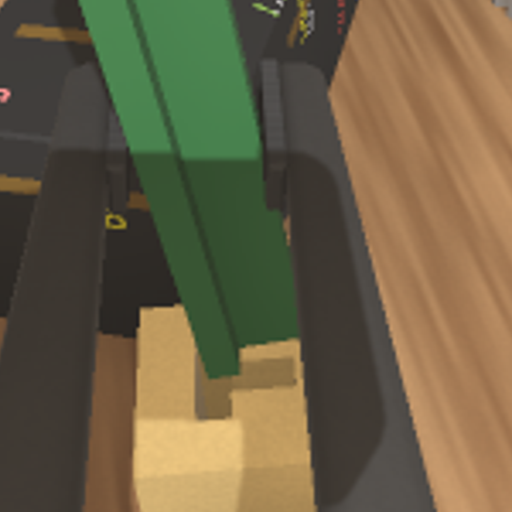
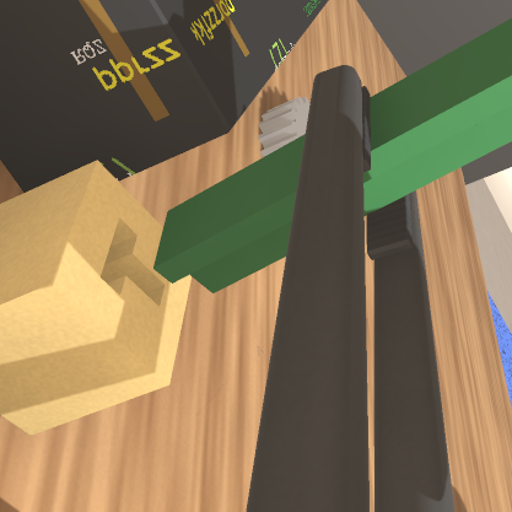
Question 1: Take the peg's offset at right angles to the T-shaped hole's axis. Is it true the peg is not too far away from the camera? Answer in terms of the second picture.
No
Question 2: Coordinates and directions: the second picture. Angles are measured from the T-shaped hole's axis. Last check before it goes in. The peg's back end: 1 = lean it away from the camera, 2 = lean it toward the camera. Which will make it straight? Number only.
1
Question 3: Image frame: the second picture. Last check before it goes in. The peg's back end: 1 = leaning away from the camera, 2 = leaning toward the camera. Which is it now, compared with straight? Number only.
2
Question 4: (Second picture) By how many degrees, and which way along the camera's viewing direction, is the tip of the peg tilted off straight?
4° away from the camera
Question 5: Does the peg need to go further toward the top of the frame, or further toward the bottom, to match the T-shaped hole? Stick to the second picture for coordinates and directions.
Further toward the top
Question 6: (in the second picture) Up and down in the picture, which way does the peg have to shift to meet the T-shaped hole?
Up
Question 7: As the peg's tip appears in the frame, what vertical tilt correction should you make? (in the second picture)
Tip tilted up
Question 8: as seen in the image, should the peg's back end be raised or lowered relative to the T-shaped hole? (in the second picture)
it should be lowered.
